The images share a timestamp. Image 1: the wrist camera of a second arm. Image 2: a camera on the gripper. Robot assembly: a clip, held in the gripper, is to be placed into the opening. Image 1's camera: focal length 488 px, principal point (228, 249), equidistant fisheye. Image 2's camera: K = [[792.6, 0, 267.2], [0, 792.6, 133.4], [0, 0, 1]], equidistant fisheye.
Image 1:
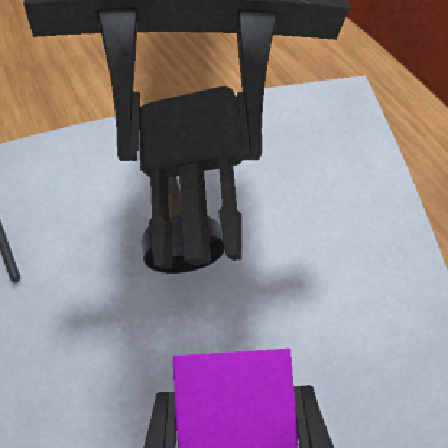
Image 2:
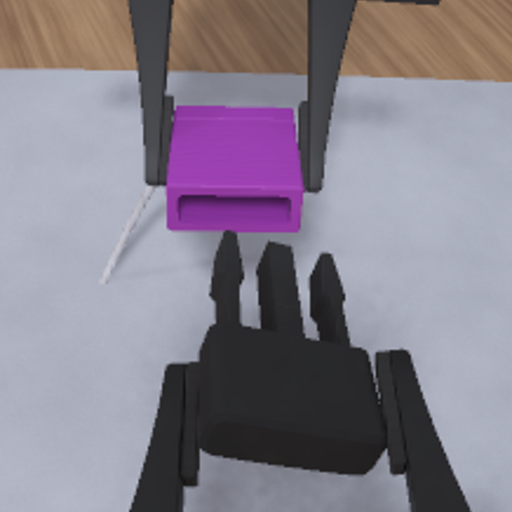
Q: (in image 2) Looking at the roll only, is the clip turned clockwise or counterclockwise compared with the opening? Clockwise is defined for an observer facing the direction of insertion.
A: clockwise
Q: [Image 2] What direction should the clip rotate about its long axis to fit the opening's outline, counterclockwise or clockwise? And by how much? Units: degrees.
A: counterclockwise, 16 degrees
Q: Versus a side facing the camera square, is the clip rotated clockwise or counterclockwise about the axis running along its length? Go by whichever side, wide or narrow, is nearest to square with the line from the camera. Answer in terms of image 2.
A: clockwise
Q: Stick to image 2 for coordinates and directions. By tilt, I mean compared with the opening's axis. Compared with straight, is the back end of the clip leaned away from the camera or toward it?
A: Toward the camera
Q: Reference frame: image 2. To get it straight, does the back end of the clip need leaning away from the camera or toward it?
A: Away from the camera
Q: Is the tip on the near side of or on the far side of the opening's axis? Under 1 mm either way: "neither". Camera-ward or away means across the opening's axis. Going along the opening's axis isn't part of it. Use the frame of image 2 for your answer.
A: near side
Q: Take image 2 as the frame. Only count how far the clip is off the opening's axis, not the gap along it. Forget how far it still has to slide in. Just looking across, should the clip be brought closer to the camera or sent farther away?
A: farther away
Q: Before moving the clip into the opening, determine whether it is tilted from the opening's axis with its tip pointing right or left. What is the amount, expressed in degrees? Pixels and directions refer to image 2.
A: left, 1 degree
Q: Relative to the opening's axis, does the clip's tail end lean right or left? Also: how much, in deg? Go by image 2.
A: right, 1 degree
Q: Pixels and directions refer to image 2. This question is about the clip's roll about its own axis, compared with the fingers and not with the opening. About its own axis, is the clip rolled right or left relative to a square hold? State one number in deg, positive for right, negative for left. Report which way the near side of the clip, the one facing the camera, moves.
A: 22
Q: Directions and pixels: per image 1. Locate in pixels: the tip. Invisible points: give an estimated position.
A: (198, 262)
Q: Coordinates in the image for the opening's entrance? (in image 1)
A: (231, 353)
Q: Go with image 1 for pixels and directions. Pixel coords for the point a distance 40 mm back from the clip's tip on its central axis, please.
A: (189, 130)
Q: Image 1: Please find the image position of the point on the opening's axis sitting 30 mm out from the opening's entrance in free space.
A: (224, 250)
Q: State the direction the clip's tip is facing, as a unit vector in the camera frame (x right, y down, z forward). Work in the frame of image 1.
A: [0.08, 0.98, -0.20]
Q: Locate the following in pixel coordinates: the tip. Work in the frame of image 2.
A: (273, 256)
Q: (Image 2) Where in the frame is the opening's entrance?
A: (234, 210)
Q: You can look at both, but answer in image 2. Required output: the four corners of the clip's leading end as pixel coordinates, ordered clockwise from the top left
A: (224, 229), (332, 254), (319, 282), (214, 258)
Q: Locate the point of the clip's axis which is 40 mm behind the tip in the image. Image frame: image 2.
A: (290, 404)
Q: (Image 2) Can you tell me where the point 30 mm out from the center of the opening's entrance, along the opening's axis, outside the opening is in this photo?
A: (235, 301)
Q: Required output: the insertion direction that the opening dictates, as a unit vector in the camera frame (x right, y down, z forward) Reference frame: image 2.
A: [-0.04, -0.55, 0.84]
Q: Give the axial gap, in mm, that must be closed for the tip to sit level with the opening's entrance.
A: 25 mm
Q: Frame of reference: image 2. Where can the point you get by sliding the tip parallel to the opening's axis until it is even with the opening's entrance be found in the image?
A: (268, 183)
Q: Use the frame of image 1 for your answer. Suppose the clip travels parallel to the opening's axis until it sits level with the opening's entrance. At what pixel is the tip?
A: (202, 353)
